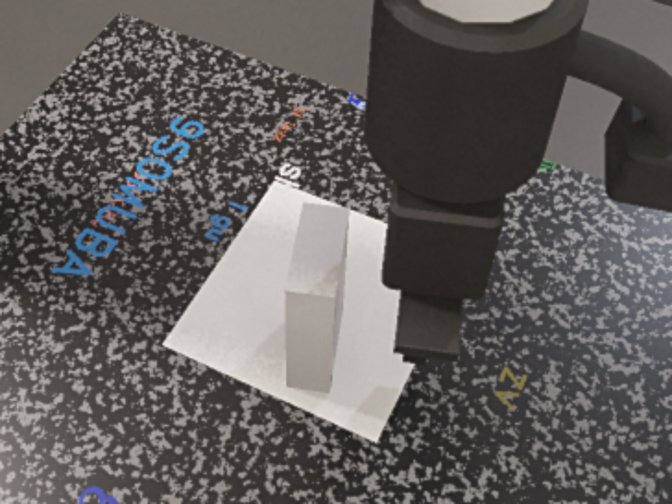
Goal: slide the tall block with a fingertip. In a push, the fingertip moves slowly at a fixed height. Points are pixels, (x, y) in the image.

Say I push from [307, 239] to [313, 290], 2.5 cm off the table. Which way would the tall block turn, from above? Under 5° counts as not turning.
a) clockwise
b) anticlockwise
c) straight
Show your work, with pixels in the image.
In the image, it goes mostly down.
The center of mass is at [316, 300]. Projected to the push's height, it's at [316, 317].
The push's line passes through the center of mass.
Pushing down, through the center of mass, slides it with almost no turn.
Answer: c
